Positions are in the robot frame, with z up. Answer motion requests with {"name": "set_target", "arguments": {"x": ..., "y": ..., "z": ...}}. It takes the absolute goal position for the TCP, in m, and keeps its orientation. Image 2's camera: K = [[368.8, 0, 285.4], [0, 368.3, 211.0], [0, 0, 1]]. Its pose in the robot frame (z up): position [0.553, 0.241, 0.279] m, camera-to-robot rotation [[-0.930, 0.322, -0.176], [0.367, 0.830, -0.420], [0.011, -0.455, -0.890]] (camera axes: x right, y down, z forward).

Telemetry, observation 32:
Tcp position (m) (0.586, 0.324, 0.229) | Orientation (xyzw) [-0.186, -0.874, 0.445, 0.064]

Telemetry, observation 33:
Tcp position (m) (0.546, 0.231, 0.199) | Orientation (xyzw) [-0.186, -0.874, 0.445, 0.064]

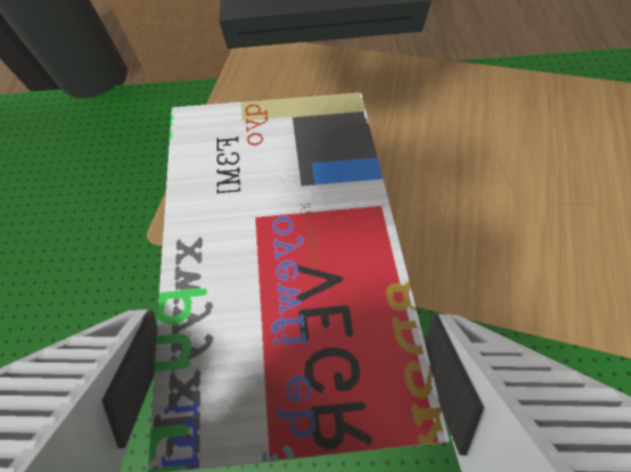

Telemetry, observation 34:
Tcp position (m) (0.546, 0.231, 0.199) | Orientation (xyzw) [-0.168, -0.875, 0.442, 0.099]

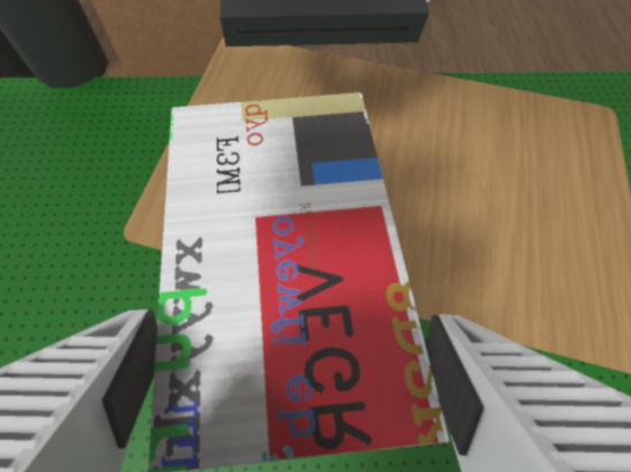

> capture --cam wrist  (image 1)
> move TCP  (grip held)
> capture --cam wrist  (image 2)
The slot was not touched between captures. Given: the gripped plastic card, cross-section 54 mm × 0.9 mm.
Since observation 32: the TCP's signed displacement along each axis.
(-0.040, -0.093, -0.030)
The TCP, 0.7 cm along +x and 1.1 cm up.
{"name": "set_target", "arguments": {"x": 0.553, "y": 0.231, "z": 0.210}}
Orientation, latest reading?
[-0.168, -0.875, 0.442, 0.099]
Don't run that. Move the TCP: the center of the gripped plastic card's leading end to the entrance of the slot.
{"name": "set_target", "arguments": {"x": 0.519, "y": 0.210, "z": 0.200}}
